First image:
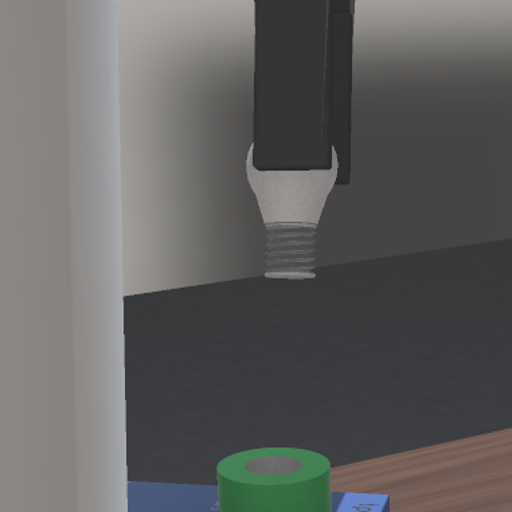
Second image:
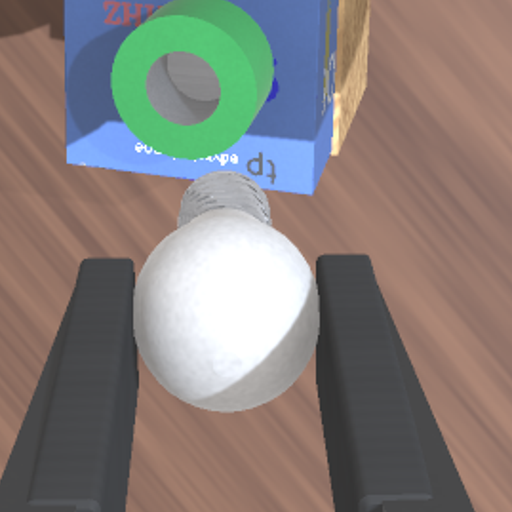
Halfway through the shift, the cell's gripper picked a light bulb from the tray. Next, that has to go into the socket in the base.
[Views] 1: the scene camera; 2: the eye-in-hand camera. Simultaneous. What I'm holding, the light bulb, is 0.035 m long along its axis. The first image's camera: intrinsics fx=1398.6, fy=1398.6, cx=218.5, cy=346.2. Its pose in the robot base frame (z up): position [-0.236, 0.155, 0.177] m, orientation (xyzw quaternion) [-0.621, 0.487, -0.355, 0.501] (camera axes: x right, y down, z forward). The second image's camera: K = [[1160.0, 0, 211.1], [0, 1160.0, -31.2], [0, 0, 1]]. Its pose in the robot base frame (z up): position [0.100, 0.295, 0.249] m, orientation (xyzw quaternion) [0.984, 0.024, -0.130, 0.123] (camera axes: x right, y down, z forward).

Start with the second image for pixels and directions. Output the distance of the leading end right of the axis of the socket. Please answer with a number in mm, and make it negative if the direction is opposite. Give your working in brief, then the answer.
Leading end at [224, 210], socket at [182, 88]
Gap along the axis ≈ 39.1 mm
Pushed straight in, it lands at [284, 106]
Its miss has a component of 102.5 px right
Scale that way ≈ 5.94 px/mm
Offset = 102.5 / 5.94 = 17.3 mm
So: 17.3
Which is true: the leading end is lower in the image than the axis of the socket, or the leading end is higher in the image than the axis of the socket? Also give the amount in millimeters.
lower, 1.5 mm
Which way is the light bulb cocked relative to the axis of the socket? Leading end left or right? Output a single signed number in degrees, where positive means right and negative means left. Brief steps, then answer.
Leading end at [224, 210]
30 mm back along its center line: [226, 335]
If it were straight, that would be at [153, 331]
The difference has a component of 71.3 px right
At about 9.16 px/mm, that's 71.3 / 9.16 = 7.8 mm
Its rear end leans asin(7.8 / 30) = 15° that way, so its leading end points left
So: -15
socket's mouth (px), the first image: [273, 465]
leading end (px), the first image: [290, 277]
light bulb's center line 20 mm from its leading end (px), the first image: [291, 188]
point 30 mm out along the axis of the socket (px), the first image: [268, 334]
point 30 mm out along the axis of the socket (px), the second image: [122, 158]
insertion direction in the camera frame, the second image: [0.26, -0.24, 0.94]
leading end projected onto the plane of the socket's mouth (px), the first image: [295, 441]
